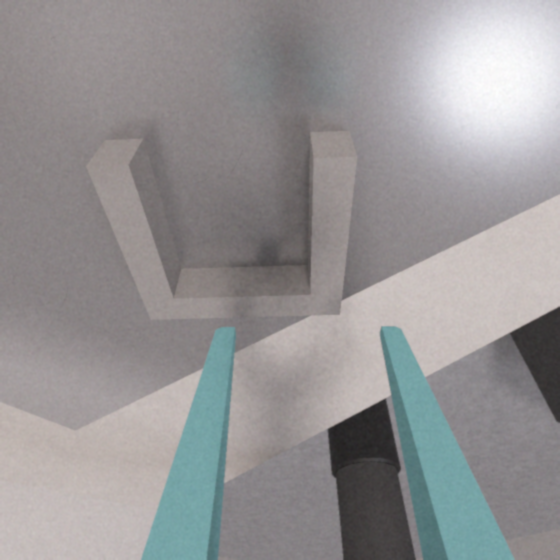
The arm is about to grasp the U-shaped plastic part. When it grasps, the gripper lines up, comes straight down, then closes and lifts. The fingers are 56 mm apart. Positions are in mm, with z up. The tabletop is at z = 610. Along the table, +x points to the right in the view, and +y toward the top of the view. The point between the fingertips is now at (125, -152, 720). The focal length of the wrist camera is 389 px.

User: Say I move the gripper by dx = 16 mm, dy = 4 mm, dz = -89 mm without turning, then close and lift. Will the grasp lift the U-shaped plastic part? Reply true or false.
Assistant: true

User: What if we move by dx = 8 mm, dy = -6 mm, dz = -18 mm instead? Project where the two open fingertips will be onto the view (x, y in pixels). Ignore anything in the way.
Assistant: (259, 306) and (389, 305)

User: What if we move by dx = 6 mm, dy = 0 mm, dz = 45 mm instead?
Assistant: (241, 447) and (425, 446)
